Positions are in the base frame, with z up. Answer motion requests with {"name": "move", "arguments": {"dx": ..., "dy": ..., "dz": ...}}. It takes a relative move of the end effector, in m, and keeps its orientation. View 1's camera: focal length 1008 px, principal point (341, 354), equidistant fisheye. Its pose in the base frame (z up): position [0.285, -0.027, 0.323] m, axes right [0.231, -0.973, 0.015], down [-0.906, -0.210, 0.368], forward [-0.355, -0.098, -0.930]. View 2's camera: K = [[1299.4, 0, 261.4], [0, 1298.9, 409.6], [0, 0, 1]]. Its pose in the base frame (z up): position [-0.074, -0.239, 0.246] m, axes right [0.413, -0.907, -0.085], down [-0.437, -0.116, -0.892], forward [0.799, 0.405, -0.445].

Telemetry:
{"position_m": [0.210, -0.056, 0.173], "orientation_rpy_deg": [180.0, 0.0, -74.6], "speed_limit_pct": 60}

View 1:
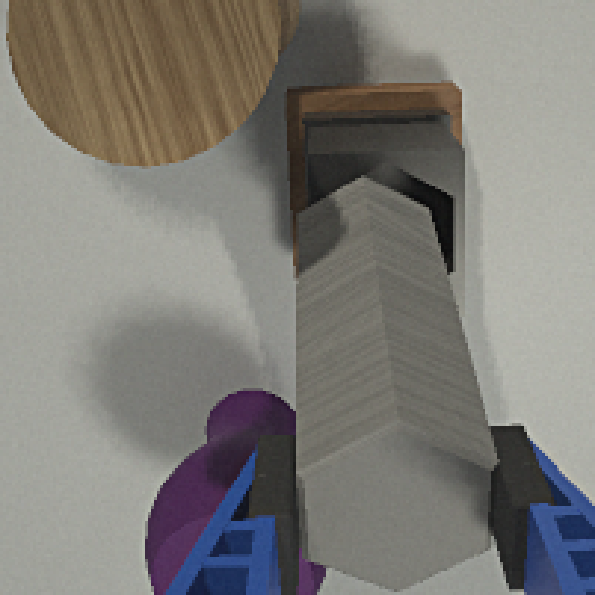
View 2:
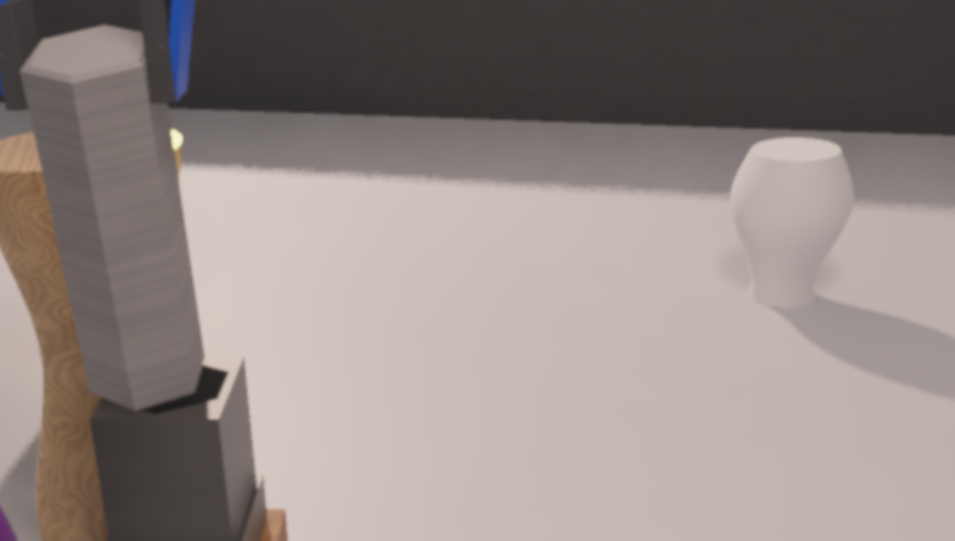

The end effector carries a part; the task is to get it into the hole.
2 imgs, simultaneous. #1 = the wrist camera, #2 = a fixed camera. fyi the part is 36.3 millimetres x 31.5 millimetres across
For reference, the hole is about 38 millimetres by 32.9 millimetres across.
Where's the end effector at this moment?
[0.210, -0.056, 0.173]

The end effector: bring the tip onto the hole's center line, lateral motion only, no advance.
{"name": "move", "arguments": {"dx": 0.002, "dy": -0.006, "dz": 0.000}}
